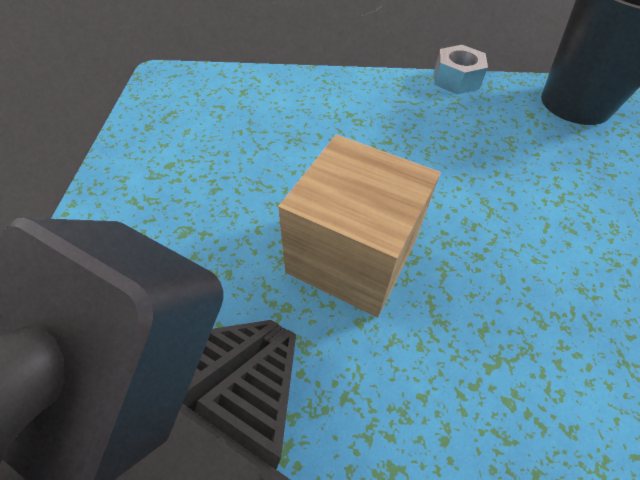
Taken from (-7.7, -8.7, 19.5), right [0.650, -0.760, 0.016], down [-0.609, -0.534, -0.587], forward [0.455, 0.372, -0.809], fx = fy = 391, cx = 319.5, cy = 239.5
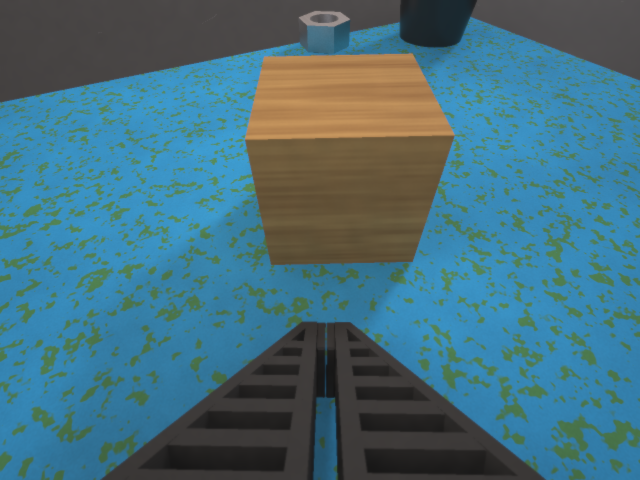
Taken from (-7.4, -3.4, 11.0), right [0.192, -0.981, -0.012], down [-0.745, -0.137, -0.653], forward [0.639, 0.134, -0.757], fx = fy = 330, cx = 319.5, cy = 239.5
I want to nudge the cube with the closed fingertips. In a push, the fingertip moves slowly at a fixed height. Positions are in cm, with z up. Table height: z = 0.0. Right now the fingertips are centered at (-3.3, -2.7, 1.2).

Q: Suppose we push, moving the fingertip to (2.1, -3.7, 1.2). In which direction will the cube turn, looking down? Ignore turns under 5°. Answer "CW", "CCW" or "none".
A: CCW

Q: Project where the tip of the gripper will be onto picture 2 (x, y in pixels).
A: (373, 224)

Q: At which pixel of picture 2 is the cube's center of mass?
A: (340, 161)

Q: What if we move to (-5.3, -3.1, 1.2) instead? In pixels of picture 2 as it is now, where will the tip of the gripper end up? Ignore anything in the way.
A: (329, 421)

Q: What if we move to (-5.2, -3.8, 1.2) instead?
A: (354, 421)
